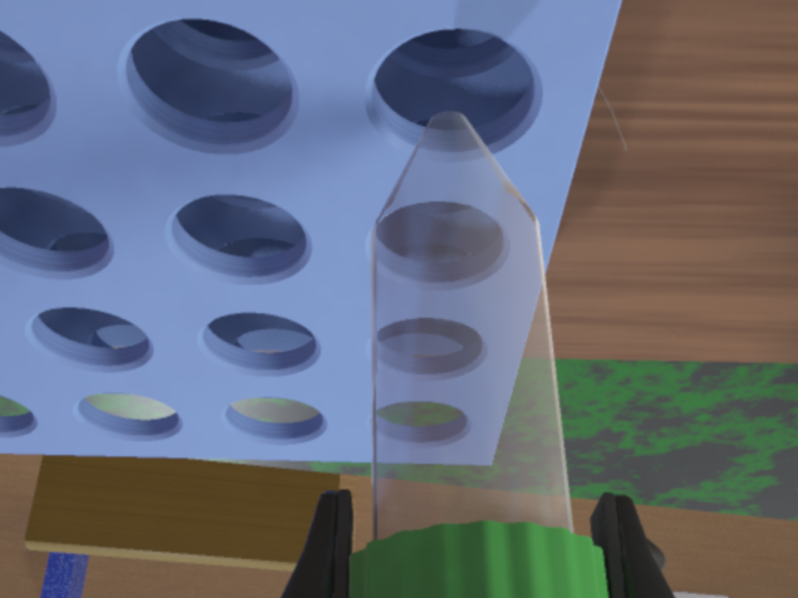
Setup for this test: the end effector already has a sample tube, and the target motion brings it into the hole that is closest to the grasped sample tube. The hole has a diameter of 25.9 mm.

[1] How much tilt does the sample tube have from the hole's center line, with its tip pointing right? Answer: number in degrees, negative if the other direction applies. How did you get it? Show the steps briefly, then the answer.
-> Tip at (448,125)
50 mm back along its center line: (465,411)
If it were straight, that would be at (452,408)
The difference has a component of 12.8 px right
At about 7.65 px/mm, that's 12.8 / 7.65 = 1.7 mm
Its rear end leans asin(1.7 / 50) = 2° that way, so its tip points left
Answer: -2
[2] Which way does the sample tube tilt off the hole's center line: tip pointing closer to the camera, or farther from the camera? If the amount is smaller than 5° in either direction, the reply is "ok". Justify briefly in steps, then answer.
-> If it were straight, the sample tube would be seen about 45° from end-on
It's seen about 47° from end-on
Its rear end leans 47 - 45 = 2° farther from the camera, so its tip points closer to the camera
Answer: ok
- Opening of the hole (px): (453,100)
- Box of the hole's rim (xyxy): [372, 34, 535, 157]
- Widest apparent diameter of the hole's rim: 163 px
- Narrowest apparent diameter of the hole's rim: 123 px
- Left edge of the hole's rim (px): (372,103)
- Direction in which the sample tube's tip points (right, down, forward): [-0.03, -0.88, 0.47]
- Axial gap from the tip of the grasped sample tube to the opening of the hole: 5.1 mm
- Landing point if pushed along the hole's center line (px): (447,101)
